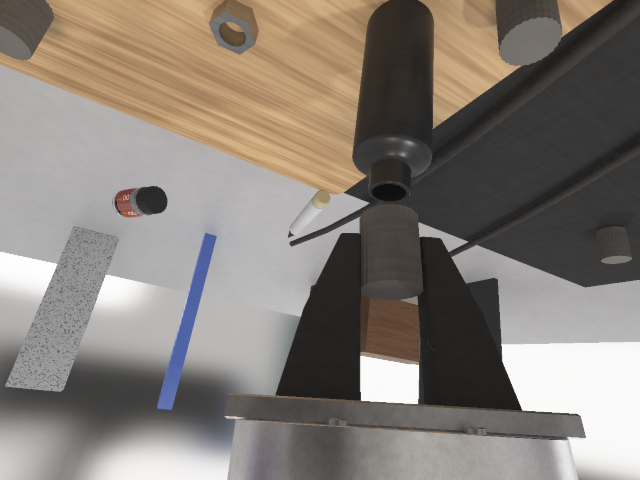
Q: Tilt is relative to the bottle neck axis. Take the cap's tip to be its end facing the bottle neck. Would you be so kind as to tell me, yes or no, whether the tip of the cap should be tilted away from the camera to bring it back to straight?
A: No
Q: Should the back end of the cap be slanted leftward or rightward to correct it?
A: It should be slanted leftward.
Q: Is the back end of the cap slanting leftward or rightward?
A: It slants rightward.
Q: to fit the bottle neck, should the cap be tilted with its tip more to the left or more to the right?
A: right
